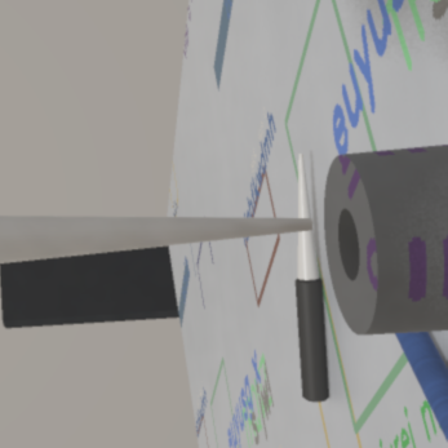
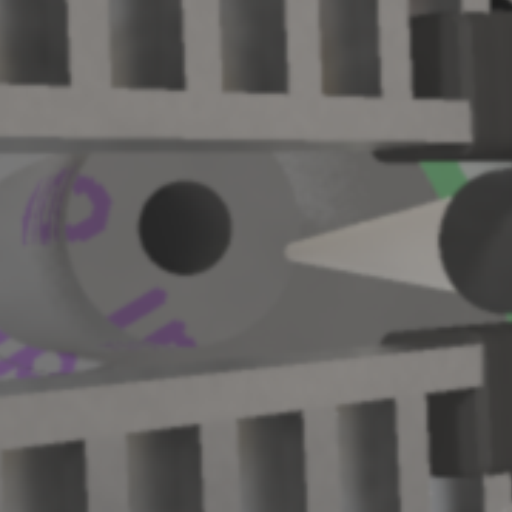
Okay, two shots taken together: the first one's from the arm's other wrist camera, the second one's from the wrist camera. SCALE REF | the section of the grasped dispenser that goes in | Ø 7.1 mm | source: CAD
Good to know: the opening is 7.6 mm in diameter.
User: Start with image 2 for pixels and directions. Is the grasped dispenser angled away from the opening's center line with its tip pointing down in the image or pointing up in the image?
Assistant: Up
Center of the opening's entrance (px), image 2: (185, 228)
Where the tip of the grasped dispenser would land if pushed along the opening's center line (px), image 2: (287, 252)
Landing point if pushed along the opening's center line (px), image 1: (326, 223)
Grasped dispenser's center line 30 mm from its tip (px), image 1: (39, 237)
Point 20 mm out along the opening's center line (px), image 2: (257, 211)
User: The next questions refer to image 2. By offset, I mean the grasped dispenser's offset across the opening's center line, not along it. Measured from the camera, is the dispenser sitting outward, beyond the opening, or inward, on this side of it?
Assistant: Outward
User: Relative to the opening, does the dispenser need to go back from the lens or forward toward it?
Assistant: Forward toward the lens, 7.9 mm.
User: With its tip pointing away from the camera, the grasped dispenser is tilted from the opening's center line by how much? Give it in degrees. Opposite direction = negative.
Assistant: +1
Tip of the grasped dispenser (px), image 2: (293, 251)
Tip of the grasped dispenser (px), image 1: (310, 224)
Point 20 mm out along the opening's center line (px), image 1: (149, 259)
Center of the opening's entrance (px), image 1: (348, 244)
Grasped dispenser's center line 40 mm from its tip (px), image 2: (471, 243)
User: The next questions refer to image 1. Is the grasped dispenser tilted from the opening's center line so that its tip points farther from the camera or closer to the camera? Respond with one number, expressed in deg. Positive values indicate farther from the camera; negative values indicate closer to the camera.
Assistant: +1
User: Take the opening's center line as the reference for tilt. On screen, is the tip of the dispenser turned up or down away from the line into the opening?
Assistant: down
